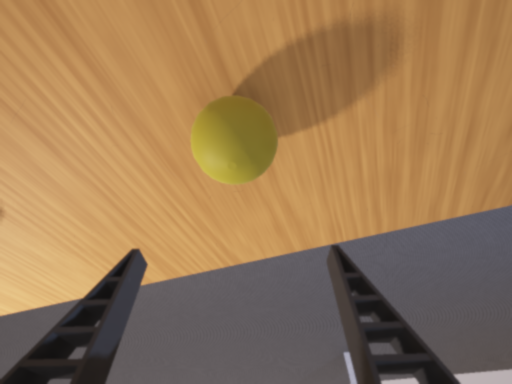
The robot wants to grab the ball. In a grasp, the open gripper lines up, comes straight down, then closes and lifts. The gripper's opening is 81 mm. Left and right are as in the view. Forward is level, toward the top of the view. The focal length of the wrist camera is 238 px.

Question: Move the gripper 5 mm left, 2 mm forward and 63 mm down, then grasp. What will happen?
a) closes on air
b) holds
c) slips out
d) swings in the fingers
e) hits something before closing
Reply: a

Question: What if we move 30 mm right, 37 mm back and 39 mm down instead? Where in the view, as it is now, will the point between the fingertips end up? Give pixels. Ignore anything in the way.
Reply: (287, 237)

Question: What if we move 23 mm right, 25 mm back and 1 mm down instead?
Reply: (283, 283)

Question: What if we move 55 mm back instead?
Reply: (241, 310)

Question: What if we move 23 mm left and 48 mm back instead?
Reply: (200, 305)

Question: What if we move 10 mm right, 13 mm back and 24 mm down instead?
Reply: (258, 231)

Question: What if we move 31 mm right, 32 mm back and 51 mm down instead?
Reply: (288, 218)

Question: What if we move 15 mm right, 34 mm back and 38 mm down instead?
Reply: (264, 235)
